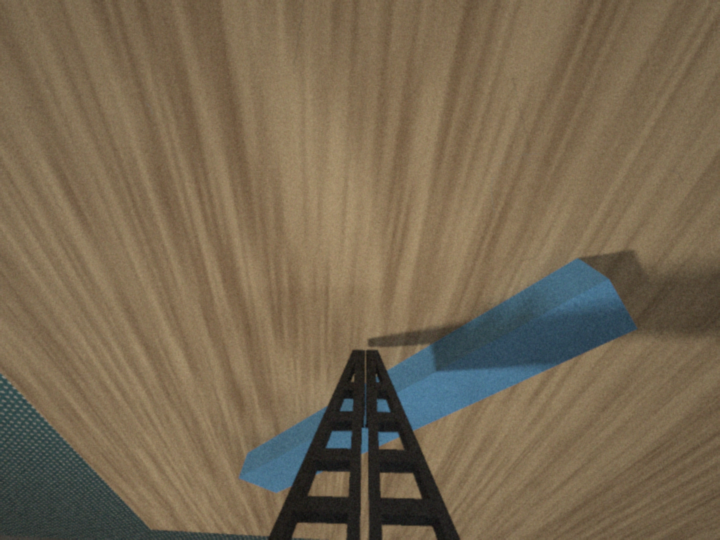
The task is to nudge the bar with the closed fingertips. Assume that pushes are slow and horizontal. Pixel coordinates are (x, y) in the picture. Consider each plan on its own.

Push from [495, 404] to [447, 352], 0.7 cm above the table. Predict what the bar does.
It slides, and turns counterclockwise by about 15° (seen from above).

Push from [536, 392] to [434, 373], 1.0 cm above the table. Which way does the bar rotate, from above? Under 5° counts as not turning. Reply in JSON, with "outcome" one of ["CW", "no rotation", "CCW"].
{"outcome": "CCW"}

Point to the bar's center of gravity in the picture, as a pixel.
[382, 410]

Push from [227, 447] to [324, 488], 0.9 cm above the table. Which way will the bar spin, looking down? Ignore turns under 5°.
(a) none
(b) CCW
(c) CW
b

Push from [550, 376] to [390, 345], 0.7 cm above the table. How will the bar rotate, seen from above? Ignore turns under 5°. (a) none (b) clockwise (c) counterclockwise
c

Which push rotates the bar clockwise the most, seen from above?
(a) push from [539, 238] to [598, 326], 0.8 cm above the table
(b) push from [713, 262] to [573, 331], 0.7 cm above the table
(a)
